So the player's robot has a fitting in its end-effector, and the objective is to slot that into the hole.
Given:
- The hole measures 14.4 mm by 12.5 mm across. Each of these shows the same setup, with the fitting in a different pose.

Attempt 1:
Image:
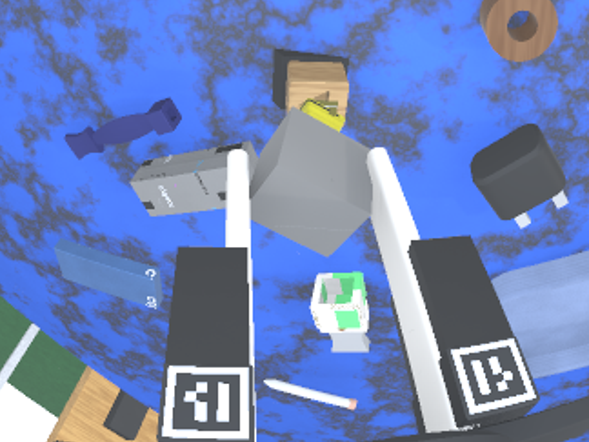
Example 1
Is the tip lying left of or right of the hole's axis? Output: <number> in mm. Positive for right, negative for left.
1.9
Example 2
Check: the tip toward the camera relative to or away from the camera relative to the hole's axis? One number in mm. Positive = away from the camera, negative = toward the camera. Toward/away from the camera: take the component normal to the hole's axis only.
-6.0
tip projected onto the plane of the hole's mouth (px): (320, 93)

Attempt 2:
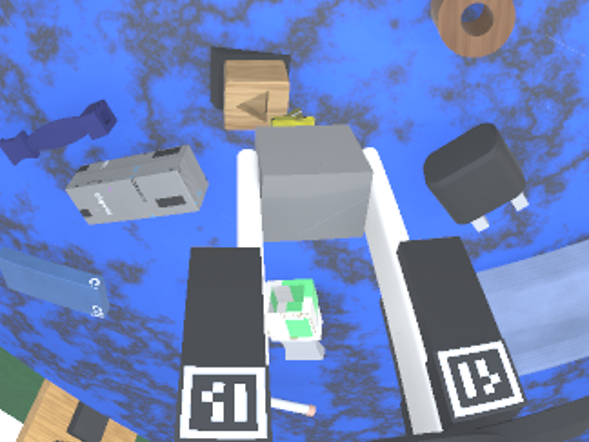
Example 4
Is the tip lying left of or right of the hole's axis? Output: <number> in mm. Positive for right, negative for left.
12.1
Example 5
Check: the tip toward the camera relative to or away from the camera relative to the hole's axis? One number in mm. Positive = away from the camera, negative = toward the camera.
8.3
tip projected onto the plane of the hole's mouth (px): (290, 118)

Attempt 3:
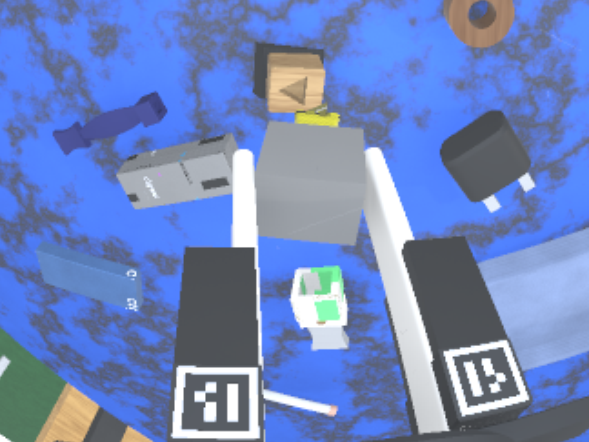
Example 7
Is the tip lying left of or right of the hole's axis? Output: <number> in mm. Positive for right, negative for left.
5.8
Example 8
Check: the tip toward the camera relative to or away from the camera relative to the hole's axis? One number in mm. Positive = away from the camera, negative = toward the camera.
-3.0
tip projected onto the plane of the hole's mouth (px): (307, 82)

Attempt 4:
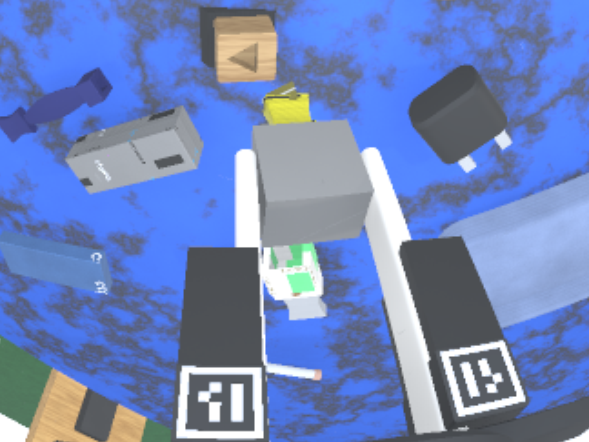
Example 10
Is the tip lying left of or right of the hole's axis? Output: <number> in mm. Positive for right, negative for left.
9.4
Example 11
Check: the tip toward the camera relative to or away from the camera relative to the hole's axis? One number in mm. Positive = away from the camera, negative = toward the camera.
7.5
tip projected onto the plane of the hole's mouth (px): (273, 67)

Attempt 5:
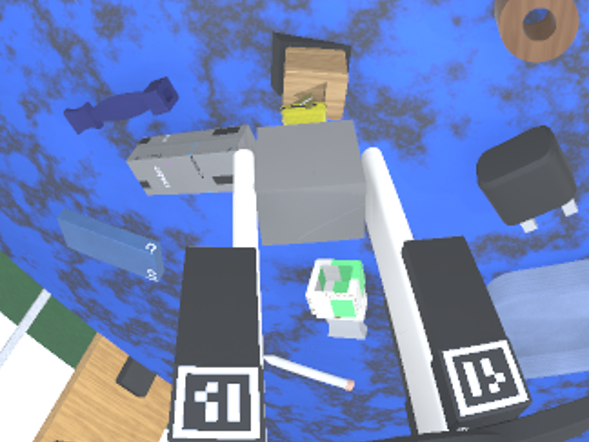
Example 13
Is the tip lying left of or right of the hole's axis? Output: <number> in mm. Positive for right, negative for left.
-4.3
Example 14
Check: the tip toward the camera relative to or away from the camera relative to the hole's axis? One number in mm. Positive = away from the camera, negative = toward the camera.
1.9
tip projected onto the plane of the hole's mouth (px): (303, 100)

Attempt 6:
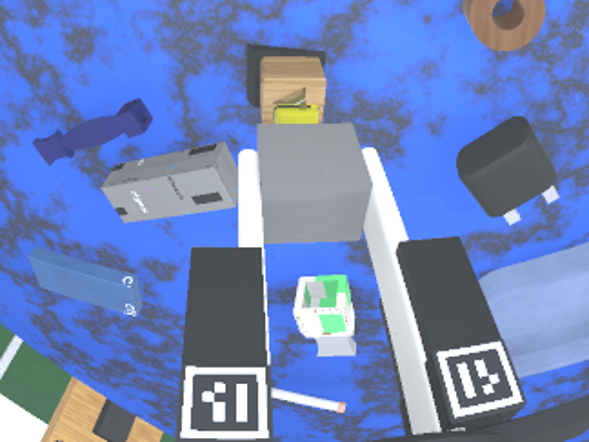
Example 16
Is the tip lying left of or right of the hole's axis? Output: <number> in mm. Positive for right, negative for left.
0.0
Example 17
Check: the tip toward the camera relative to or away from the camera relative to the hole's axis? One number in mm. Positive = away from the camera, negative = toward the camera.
0.0
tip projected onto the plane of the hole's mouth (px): (293, 103)
